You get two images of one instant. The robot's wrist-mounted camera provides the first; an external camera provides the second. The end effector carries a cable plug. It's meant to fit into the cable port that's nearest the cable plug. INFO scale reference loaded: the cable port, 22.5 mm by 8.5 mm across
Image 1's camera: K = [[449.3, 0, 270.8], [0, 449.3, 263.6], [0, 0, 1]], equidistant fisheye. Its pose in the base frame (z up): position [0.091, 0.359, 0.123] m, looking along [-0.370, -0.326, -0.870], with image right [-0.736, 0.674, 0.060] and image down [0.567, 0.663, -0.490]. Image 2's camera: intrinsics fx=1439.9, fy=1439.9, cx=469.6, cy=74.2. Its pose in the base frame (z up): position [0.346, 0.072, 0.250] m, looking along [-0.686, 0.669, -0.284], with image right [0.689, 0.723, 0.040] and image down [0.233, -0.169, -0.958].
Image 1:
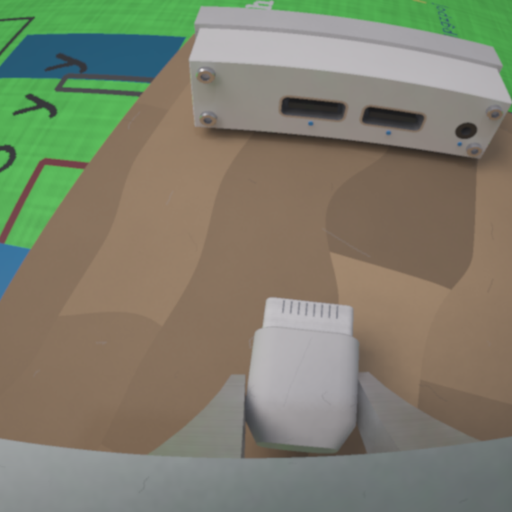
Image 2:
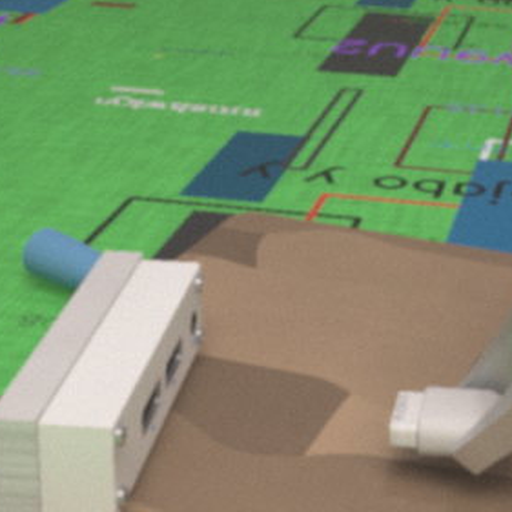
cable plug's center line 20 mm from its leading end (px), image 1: [302, 384]
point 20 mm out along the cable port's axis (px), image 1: [313, 148]
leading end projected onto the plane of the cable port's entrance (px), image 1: [311, 106]

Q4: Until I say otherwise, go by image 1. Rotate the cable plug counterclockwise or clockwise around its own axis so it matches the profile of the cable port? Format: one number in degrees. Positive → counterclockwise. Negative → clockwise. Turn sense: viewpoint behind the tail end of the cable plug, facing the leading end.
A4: -2

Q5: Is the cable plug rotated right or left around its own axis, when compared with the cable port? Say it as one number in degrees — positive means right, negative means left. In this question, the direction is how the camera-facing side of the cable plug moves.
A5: -2
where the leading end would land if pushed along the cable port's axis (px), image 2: [151, 404]
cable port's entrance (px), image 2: [151, 406]

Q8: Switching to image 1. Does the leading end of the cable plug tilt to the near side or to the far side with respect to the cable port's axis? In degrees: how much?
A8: far side, 2 degrees

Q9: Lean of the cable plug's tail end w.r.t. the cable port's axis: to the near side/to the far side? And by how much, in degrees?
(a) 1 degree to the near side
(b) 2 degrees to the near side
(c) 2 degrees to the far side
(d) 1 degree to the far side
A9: b
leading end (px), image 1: [309, 308]
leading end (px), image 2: [394, 418]
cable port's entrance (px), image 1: [313, 108]

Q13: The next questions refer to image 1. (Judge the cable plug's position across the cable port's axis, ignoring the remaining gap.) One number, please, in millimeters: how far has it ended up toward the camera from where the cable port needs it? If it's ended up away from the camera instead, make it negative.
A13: +1.2 mm

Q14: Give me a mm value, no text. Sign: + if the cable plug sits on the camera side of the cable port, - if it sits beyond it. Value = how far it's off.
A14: 1.2

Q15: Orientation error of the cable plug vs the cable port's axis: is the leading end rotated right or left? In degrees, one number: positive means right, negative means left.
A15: 3

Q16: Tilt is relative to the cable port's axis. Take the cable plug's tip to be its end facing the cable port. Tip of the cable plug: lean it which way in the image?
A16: Left
